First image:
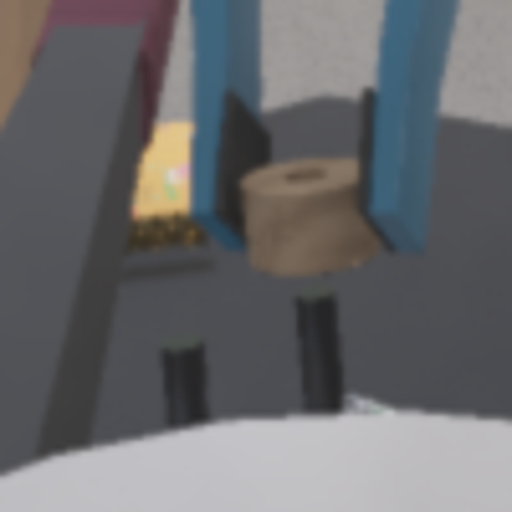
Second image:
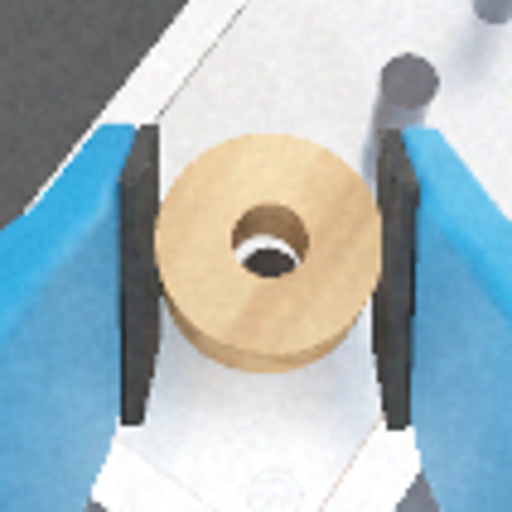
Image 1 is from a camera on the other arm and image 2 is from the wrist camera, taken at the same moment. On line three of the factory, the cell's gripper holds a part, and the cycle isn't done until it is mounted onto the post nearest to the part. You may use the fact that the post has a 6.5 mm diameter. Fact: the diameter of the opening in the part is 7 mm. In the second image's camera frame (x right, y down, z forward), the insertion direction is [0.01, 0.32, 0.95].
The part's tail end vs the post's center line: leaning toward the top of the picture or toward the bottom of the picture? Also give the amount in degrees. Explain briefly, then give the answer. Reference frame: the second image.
Lower end at (264, 270)
10 mm back along its center line: (268, 246)
If it were straight, that would be at (265, 246)
The difference has a component of 0.3 px toward the bottom of the picture
At about 10.48 px/mm, that's 0.3 / 10.48 = 0.0 mm
Its tail end leans asin(0.0 / 10) = 0° that way
Answer: 0°
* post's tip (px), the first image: (314, 291)
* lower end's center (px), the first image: (315, 255)
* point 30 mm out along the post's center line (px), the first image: (297, 101)
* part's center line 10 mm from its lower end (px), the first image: (308, 191)
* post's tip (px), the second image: (268, 277)
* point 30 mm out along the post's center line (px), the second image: (273, 198)
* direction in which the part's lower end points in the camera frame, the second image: [-0.02, 0.32, 0.95]
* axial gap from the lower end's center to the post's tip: 5.6 mm
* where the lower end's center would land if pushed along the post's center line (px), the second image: (263, 282)
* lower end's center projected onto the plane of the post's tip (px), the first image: (318, 290)

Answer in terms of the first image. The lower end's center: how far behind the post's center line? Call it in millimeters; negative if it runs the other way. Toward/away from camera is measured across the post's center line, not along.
0.4

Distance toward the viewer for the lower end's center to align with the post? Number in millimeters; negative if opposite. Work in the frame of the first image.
0.4
